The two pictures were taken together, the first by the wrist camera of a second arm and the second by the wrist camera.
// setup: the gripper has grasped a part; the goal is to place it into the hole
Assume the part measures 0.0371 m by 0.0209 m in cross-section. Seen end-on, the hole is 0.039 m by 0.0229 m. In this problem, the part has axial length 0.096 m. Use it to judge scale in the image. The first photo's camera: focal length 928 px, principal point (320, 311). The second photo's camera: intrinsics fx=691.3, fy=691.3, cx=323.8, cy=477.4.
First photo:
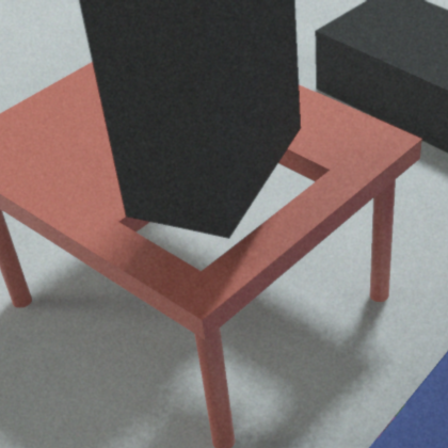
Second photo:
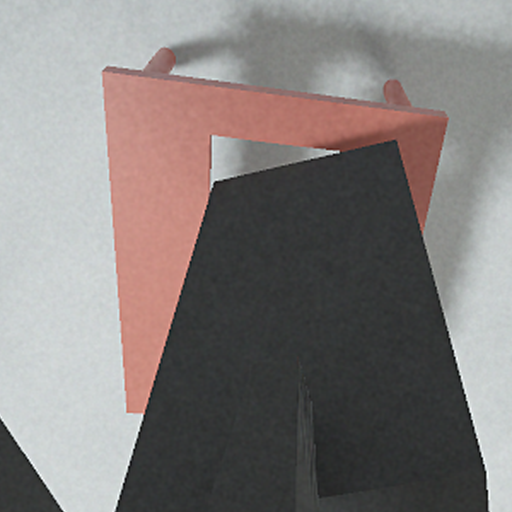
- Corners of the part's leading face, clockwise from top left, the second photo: (213, 181), (396, 139), (410, 241), (243, 276)
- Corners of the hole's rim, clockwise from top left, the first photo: (118, 221), (249, 130), (330, 169), (201, 271)
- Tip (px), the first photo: (218, 170)
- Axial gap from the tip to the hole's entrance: 9.1 mm
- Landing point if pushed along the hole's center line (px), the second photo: (314, 196)

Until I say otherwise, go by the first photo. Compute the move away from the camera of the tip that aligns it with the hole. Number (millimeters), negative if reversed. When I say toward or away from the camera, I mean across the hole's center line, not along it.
3.3

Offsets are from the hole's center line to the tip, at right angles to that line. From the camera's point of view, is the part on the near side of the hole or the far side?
The near side.

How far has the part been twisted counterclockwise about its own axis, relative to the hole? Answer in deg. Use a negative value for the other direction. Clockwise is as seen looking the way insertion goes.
20

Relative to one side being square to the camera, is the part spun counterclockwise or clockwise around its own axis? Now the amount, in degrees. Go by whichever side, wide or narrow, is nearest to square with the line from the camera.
Clockwise, 28°
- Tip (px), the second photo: (315, 212)
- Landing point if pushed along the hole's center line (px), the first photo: (222, 206)
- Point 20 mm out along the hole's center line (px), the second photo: (299, 238)
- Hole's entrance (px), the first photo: (227, 195)
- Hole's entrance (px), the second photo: (298, 202)
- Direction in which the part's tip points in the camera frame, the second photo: [-0.01, -0.68, 0.74]

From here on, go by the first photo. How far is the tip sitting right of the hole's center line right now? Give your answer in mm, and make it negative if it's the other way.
-1.3
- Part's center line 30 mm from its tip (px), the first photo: (200, 27)

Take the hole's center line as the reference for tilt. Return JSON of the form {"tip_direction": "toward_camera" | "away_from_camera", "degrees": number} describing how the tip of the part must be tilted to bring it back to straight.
{"tip_direction": "away_from_camera", "degrees": 2}
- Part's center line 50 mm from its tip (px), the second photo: (314, 340)

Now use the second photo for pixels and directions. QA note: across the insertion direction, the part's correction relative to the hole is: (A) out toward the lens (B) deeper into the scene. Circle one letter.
B

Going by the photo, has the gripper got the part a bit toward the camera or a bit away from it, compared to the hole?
A bit toward the camera, 1.1 mm.
